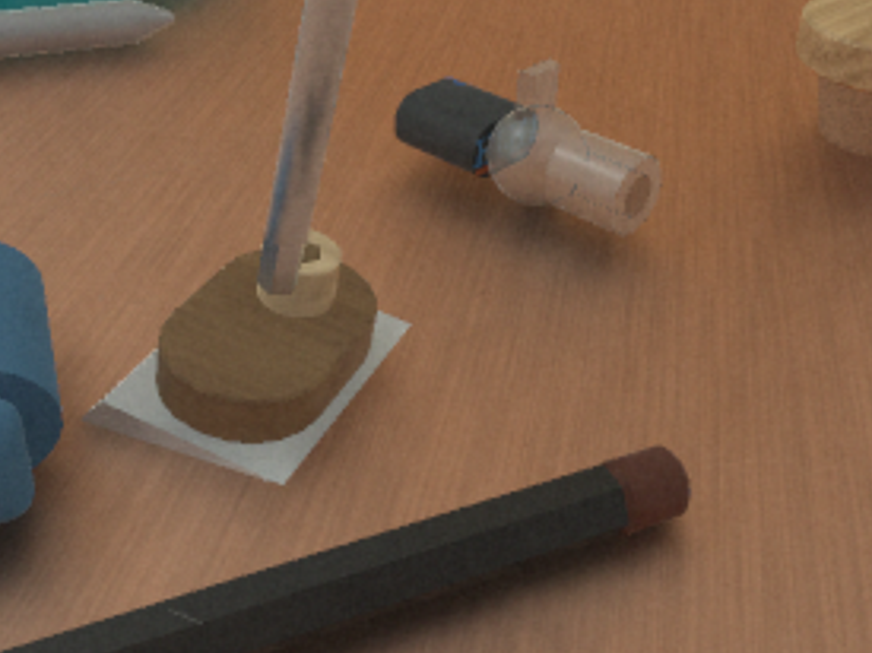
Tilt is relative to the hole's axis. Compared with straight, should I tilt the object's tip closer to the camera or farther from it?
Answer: Closer to the camera.
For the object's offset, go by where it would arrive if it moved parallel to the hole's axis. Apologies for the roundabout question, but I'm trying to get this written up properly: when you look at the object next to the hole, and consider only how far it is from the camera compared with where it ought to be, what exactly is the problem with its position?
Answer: It's too close to the camera
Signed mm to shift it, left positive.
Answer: -3.0 mm
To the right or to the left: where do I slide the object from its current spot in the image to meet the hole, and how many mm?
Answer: To the right, 3.0 mm
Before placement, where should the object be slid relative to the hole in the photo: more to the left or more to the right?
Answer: It should be slid more to the right.
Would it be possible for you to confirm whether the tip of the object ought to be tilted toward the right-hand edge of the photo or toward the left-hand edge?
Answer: It ought to be tilted toward the right-hand edge.
